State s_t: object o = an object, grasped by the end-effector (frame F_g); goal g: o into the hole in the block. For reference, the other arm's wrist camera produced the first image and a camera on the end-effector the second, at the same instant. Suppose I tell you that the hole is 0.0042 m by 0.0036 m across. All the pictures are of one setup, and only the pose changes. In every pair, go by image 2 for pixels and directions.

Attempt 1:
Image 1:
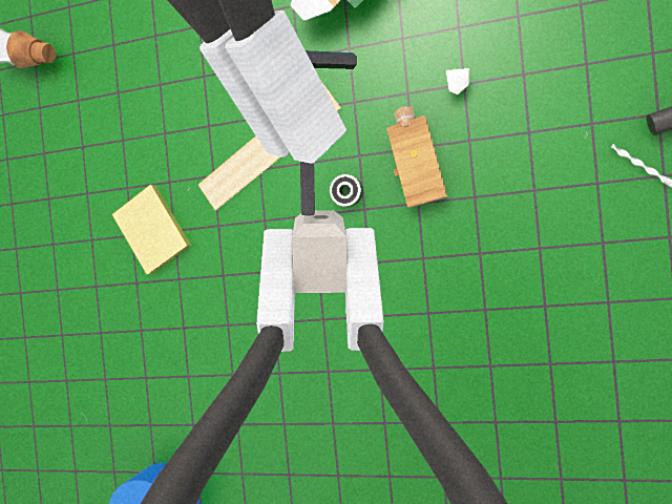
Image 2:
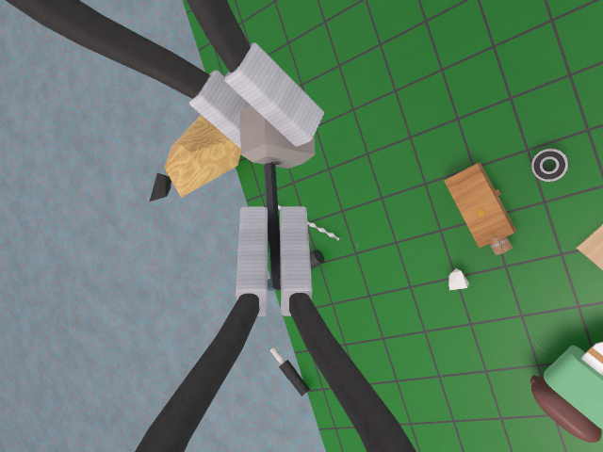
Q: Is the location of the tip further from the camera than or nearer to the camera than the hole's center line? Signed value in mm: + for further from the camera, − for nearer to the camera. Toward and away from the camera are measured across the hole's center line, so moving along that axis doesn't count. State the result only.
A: -5
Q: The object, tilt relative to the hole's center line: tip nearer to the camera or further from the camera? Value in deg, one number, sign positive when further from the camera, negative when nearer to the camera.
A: -1.8
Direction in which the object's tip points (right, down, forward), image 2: [-0.07, -0.99, 0.11]

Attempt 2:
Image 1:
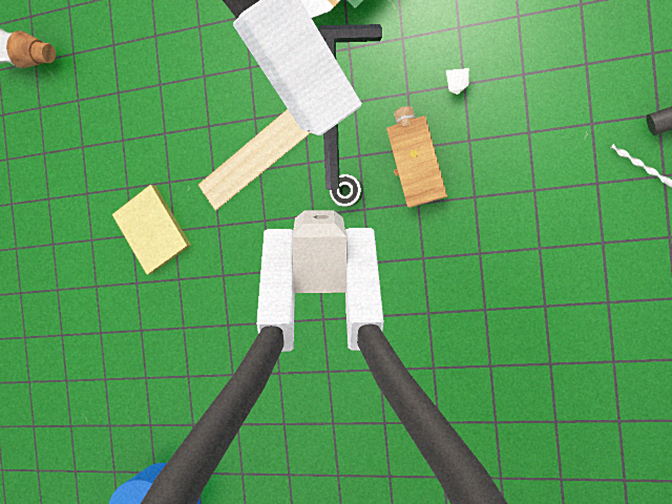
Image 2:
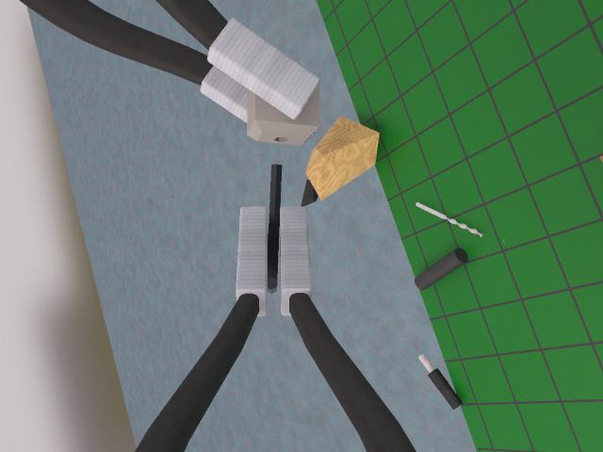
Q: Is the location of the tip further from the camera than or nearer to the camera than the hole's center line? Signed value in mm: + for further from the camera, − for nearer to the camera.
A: 3
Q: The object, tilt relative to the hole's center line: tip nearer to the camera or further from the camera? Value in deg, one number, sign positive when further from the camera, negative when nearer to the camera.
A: 2.1
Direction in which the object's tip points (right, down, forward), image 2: [0.03, -0.98, 0.21]

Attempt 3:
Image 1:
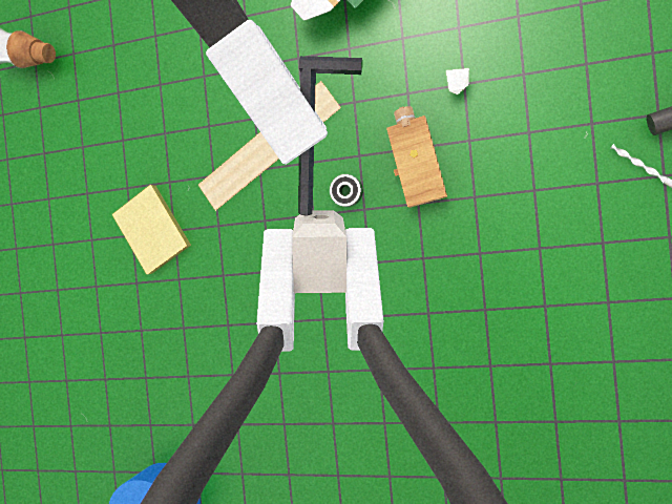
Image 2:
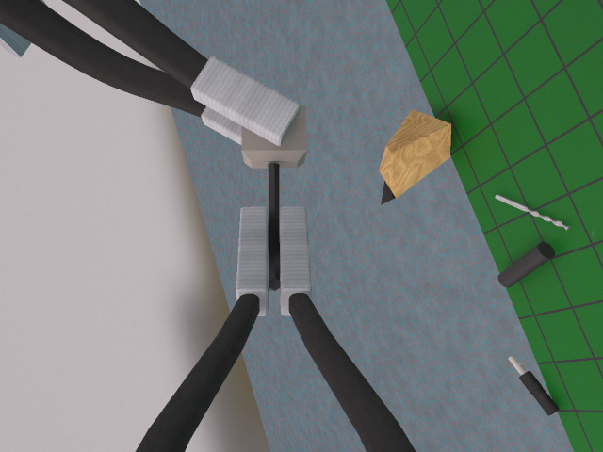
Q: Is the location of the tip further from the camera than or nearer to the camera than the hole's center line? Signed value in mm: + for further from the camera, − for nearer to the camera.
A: -4
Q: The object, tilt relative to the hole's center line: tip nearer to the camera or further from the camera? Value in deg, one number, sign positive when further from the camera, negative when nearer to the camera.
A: -2.3
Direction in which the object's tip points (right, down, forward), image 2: [-0.01, -0.99, 0.12]

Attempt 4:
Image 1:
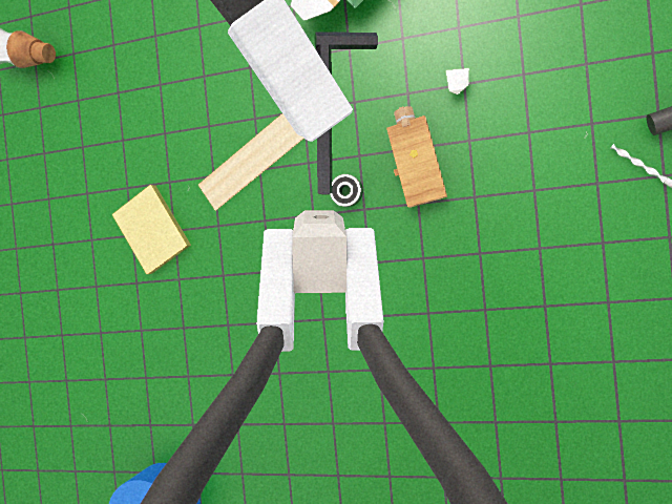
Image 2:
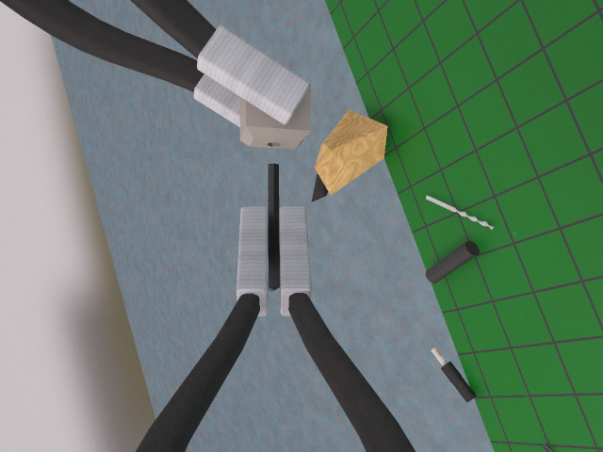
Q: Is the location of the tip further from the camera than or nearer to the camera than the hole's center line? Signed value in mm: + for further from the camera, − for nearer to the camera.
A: 1
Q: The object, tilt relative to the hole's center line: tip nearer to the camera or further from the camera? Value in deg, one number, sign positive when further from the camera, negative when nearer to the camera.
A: 0.0
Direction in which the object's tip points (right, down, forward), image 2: [-0.01, -0.99, 0.16]
